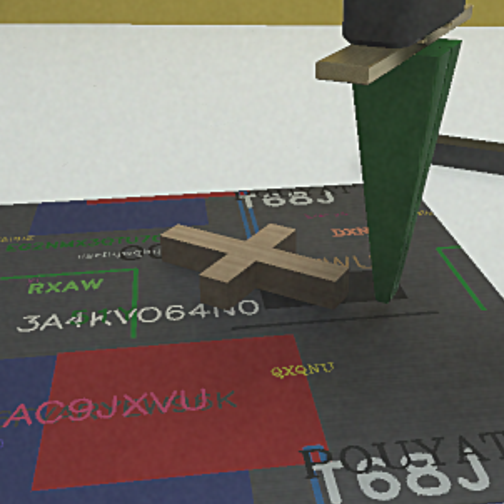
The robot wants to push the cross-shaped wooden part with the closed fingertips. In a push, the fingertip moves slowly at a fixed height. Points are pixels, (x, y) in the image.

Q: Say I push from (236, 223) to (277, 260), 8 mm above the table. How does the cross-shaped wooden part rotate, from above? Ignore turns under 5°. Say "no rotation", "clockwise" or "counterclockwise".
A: clockwise
